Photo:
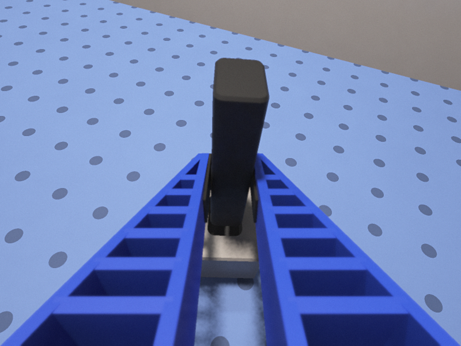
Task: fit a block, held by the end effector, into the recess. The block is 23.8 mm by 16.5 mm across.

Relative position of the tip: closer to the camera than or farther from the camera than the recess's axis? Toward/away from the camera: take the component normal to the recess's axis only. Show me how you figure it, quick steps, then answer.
Tip at (226, 206), recess at (225, 213)
Gap along the axis ≈ 0.1 mm
Pushed straight in, it lands at (226, 206)
Its miss has a component of 7.0 px farther from the camera
Scale that way ≈ 1.62 px/mm
Offset = 7.0 / 1.62 = 4.3 mm
Answer: farther
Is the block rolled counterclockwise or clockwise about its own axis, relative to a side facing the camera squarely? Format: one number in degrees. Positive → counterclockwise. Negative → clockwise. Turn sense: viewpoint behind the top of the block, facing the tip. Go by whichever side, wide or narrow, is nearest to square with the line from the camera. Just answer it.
5
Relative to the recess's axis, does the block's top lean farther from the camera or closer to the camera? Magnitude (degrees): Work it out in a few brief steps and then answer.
If it were straight, the block would be seen about 32° from end-on
It's seen about 32° from end-on
Its top leans 32 - 32 = 0°
Answer: 0°
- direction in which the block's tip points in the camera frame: [-0.07, 0.63, 0.77]
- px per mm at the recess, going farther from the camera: 1.7
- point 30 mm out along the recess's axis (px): (228, 178)
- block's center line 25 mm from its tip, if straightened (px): (229, 178)
